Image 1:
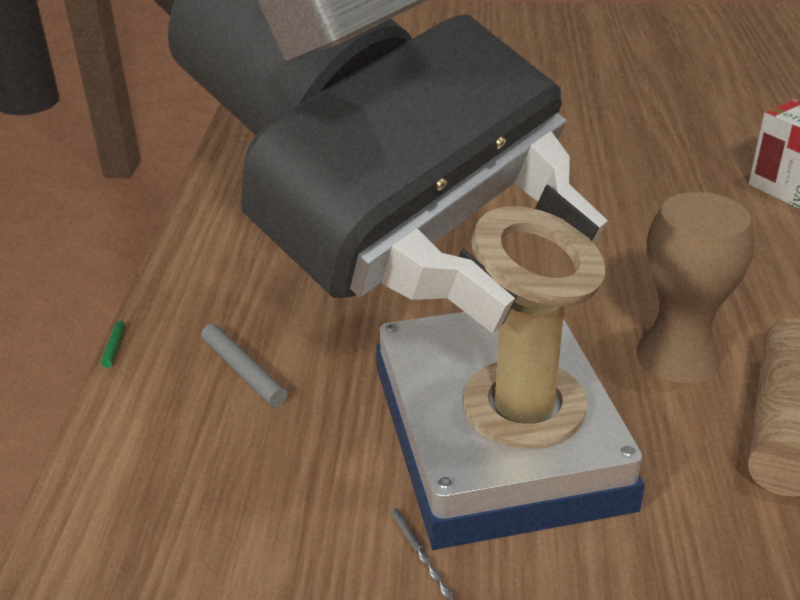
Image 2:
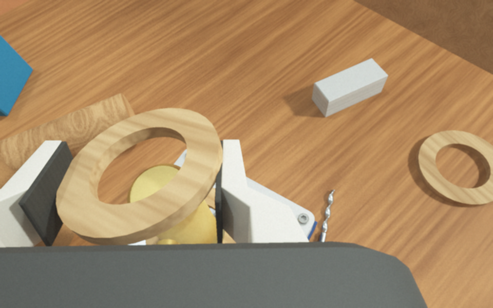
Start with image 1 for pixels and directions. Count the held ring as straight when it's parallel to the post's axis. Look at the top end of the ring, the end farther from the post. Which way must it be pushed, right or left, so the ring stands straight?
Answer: Left

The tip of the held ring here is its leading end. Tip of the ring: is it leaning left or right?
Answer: Left.

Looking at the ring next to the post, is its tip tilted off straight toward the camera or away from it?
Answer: Its tip is tilted off away from the camera.

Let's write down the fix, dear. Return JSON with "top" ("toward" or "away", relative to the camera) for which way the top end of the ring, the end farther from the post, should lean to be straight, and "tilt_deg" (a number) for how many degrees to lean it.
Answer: {"top": "away", "tilt_deg": 3}

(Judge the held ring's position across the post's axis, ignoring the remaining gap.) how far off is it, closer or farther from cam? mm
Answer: closer, 0.9 mm
